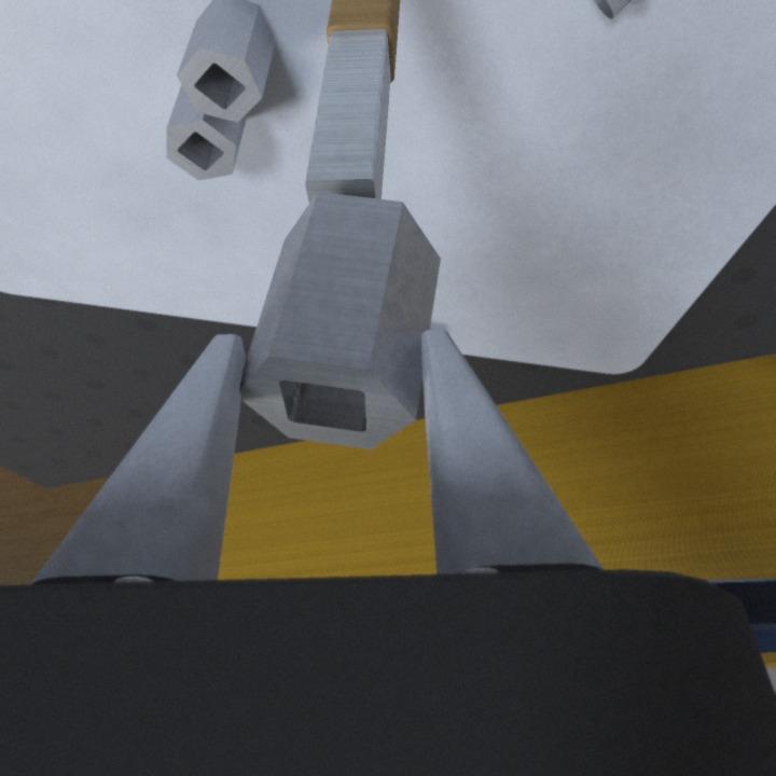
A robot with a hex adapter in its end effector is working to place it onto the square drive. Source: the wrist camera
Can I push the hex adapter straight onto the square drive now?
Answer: Not yet. Tilt the hex adapter's tail end 5.9 deg to the right, pivoting on its leading end. Turn it 4.7 deg anticlockwise, as seen from its tail end. Shift the hex adapter 4.3 mm to the left. Then slide it straight on.
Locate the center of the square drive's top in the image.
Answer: (343, 206)
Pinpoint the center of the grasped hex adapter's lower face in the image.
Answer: (362, 247)
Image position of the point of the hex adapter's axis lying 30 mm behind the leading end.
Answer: (329, 386)
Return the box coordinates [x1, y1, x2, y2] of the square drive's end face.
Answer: [304, 178, 379, 231]
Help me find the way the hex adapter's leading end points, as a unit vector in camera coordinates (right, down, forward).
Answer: [0.15, -0.84, 0.52]
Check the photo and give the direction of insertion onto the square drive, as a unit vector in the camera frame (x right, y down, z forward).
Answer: [0.05, -0.84, 0.54]
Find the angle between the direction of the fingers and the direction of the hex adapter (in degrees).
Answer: 13.2 deg
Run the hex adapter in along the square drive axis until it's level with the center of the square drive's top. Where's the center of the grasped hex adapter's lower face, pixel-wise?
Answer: (365, 210)
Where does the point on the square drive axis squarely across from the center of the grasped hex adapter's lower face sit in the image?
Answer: (338, 244)
